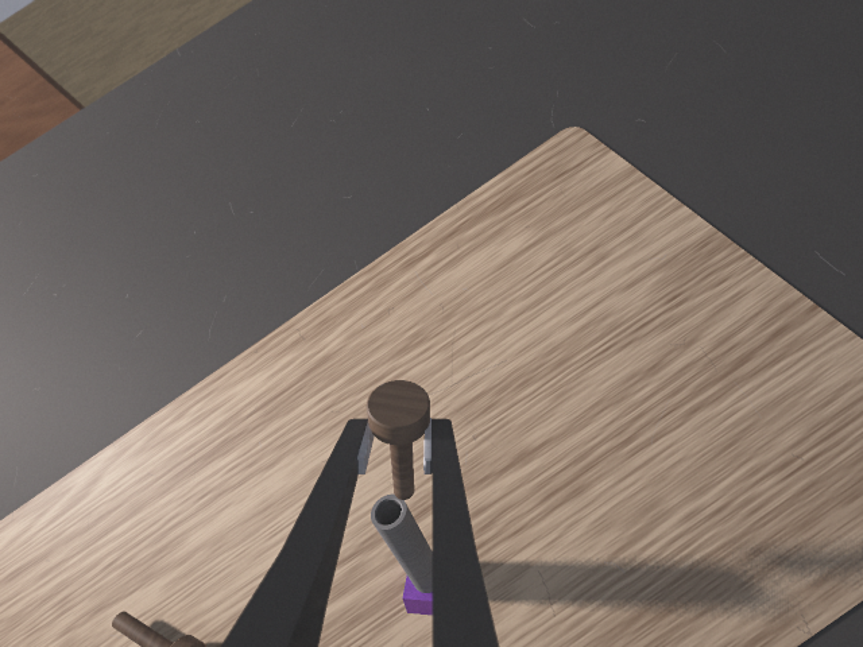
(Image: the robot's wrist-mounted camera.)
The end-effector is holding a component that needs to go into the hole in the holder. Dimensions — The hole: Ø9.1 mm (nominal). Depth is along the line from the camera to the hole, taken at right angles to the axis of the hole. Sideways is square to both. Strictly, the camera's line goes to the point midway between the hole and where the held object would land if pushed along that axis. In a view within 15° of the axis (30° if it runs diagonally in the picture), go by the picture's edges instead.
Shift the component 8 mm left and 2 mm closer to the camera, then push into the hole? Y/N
No. Tilt the component's tail end 12 degrees left and 8 degrees farther from the camera, pivoting on its leading end. Then make that move, and push it straight in.
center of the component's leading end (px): (404, 490)
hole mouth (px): (388, 511)
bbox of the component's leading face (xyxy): [393, 481, 414, 500]
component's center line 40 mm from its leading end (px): (399, 417)
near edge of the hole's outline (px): (393, 521)
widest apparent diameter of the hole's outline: 28 px
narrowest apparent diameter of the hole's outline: 22 px
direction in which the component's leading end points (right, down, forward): [0.00, 0.76, 0.65]
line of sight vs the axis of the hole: 35 degrees
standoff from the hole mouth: 3 mm
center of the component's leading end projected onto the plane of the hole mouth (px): (406, 494)
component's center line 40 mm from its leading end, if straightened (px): (365, 418)
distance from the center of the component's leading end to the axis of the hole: 8 mm
